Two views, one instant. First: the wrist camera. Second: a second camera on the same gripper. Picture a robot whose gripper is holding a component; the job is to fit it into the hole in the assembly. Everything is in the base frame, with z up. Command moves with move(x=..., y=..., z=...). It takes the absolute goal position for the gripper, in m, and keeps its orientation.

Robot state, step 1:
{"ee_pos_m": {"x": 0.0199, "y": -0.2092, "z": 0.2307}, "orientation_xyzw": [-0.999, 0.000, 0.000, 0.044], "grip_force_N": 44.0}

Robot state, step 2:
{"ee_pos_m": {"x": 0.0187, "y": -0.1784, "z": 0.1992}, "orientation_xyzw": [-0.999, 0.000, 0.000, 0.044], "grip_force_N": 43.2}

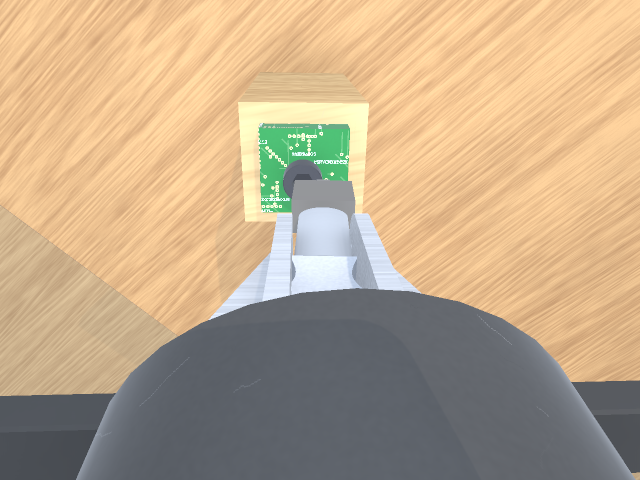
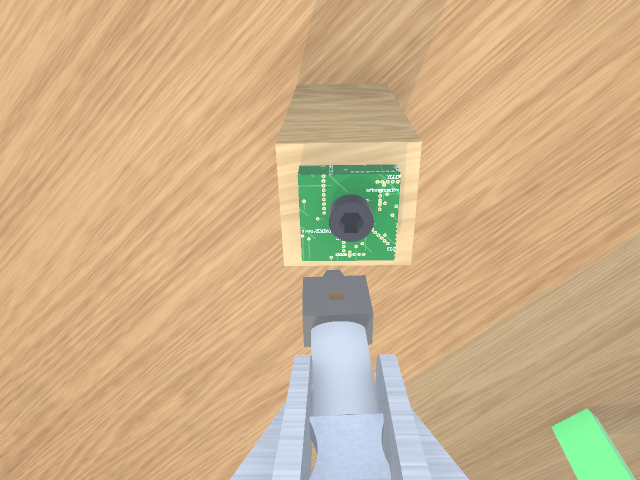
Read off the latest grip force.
43.2 N
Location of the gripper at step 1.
{"x": 0.0199, "y": -0.2092, "z": 0.2307}
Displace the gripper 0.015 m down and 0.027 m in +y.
move(x=0.0187, y=-0.1514, z=0.1842)
